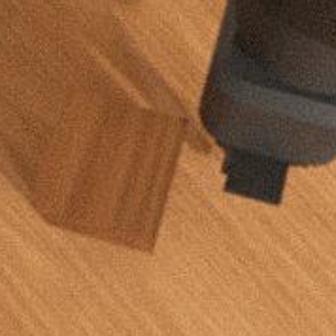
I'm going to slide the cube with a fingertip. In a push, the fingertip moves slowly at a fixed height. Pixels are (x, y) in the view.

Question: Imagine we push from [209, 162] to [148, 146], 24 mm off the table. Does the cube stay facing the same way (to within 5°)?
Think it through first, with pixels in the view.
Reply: In the view, it goes mostly left.
The center of mass is at [113, 176].
The push's line passes above the center of mass.
Pushing left, above the center of mass, turns it counterclockwise.
Answer: No.
